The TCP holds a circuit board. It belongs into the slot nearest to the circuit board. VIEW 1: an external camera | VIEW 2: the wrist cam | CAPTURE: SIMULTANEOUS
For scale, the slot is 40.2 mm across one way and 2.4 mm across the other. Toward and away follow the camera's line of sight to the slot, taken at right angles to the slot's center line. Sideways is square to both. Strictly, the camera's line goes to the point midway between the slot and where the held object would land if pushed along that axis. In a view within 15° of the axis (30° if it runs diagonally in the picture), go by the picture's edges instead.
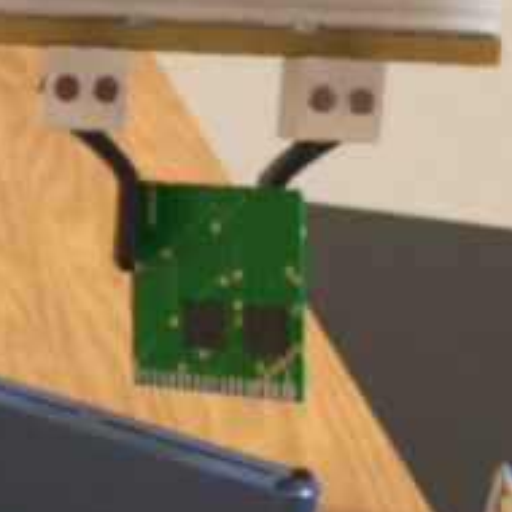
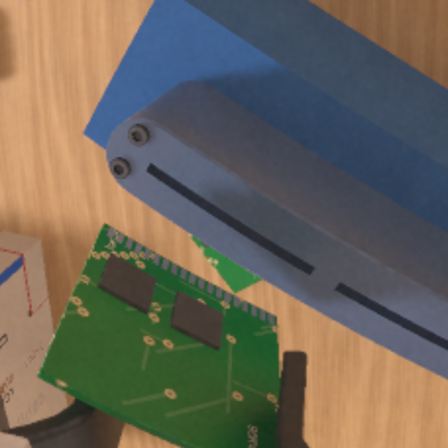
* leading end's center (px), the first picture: [217, 392]
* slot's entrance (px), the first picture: [186, 447]
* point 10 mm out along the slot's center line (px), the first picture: [195, 403]
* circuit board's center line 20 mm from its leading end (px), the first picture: [216, 303]
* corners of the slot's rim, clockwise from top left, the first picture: [100, 421], [104, 419], [275, 473], [271, 475]
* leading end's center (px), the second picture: [190, 274]
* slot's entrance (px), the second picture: [229, 220]
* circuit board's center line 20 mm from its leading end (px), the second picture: [180, 334]
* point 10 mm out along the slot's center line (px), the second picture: [216, 242]
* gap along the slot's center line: 10.5 mm
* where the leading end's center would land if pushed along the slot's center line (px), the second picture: [204, 251]
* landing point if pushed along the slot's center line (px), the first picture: [208, 437]

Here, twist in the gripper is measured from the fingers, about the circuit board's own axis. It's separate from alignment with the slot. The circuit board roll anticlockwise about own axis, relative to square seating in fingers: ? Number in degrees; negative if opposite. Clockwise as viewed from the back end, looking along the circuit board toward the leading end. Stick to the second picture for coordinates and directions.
-31

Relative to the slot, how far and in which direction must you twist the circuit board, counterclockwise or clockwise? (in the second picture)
Twist it 2° counterclockwise.

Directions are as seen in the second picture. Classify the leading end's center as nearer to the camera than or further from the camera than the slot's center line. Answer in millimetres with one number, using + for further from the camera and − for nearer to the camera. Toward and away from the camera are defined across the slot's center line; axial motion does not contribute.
+9.7

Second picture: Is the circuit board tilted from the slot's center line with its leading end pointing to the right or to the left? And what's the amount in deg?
11 degrees left

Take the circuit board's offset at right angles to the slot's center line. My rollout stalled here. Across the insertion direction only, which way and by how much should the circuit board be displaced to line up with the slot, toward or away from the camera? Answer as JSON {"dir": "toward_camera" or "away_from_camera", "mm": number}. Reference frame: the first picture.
{"dir": "toward_camera", "mm": 8.9}

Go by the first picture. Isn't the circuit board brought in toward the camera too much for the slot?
No
